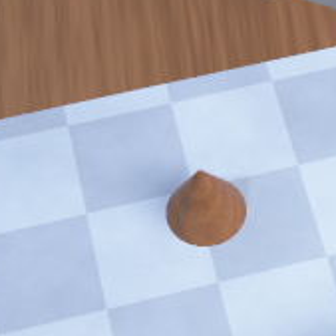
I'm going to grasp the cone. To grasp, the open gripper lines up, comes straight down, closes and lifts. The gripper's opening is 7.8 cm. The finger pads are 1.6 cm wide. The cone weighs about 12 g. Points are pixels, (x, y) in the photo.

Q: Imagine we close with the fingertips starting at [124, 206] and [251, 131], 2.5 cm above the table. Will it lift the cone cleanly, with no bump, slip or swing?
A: No.
